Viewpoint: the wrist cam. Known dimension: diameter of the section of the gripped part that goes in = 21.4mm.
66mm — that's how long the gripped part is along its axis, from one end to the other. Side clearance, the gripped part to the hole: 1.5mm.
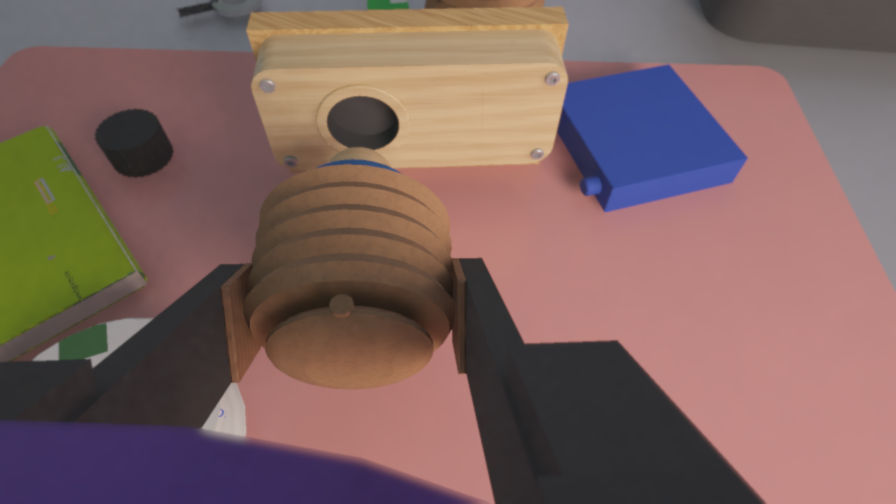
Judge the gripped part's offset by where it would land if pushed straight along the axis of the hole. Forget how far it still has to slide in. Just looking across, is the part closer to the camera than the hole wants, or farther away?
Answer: closer
